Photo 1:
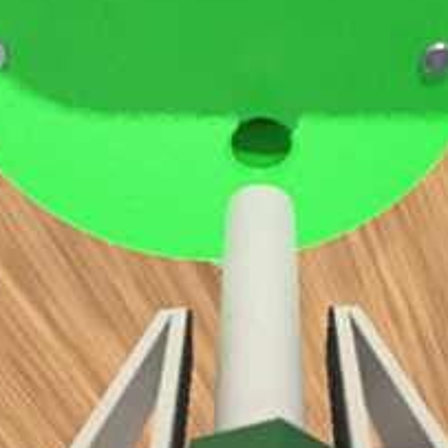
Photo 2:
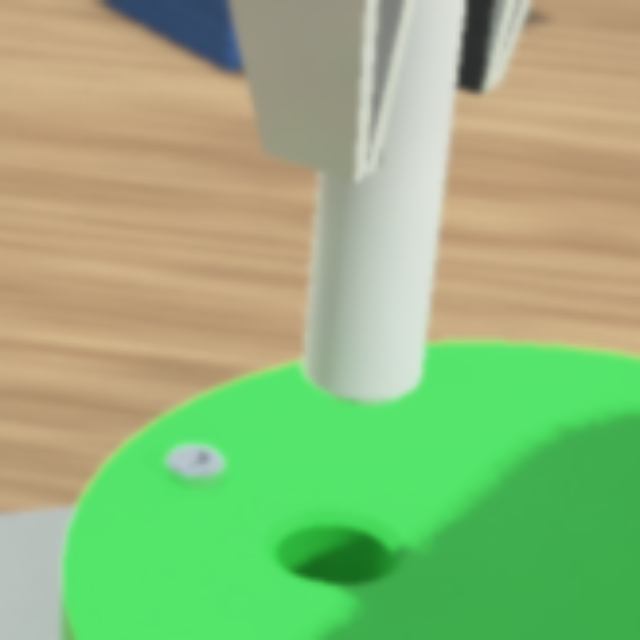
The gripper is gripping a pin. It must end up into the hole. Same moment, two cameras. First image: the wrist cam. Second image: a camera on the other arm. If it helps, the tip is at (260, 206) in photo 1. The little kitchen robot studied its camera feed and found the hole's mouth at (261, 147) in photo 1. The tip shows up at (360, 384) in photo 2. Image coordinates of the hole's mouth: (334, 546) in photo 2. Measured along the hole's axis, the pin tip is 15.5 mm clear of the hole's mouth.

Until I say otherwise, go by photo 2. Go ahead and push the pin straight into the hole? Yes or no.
No. Shift the pin 0.7 mm to the left. Then push it straight in.
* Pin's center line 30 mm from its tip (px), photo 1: (260, 390)
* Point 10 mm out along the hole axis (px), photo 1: (261, 186)
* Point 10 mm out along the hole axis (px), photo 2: (345, 443)
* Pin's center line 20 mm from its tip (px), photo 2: (384, 145)
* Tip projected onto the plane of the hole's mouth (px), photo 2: (343, 548)
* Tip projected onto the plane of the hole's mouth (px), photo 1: (260, 143)

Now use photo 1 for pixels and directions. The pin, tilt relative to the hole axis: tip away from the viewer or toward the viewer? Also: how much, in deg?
0°

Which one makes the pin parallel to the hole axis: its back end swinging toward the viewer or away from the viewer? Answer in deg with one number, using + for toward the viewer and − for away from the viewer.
0
